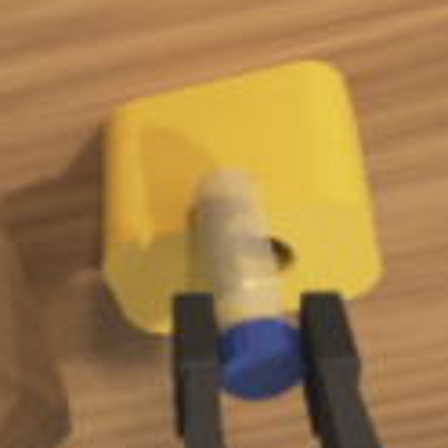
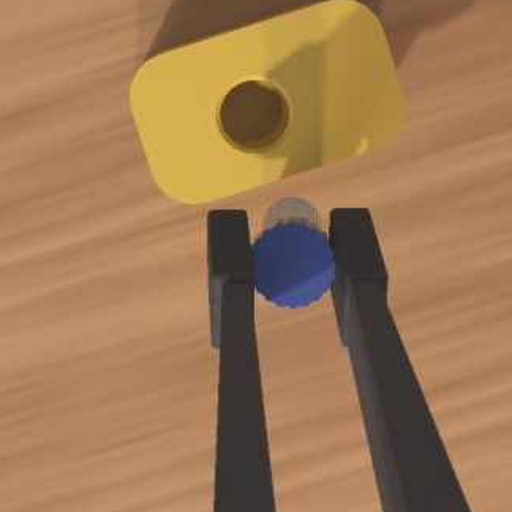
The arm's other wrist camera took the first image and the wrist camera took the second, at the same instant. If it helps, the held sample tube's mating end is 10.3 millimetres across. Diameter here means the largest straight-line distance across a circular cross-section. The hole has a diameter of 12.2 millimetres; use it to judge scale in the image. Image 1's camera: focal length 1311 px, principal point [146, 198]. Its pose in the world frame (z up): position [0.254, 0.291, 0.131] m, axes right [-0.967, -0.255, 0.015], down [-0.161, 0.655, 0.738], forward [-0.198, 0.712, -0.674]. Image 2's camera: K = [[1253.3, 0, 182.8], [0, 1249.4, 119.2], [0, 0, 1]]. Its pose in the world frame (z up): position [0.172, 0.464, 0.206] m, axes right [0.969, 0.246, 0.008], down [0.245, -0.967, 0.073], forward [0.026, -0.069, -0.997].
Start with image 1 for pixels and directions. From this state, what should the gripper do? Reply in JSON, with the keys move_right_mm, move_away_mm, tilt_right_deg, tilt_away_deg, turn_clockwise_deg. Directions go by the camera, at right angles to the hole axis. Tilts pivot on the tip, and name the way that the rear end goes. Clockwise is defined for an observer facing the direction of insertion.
{"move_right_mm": 4.2, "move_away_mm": 20.0, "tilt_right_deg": -5, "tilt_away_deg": 0, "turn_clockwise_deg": 0}
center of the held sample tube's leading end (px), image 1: [224, 188]
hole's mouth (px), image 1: [255, 262]
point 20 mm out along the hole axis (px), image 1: [264, 358]
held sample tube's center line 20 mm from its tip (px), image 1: [243, 284]
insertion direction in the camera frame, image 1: [-0.01, -0.74, 0.67]
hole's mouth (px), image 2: [254, 114]
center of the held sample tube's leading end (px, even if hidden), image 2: [291, 224]
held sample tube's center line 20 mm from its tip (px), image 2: [291, 245]
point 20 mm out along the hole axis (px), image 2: [263, 123]
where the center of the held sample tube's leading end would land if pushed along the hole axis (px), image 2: [291, 224]
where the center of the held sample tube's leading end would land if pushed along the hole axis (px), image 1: [223, 185]
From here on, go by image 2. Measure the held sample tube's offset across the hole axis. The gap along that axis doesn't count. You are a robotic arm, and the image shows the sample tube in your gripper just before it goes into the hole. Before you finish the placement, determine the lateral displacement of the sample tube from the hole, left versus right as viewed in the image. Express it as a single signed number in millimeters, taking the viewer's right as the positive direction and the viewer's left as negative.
+6.5 mm
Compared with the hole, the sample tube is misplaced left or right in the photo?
Right
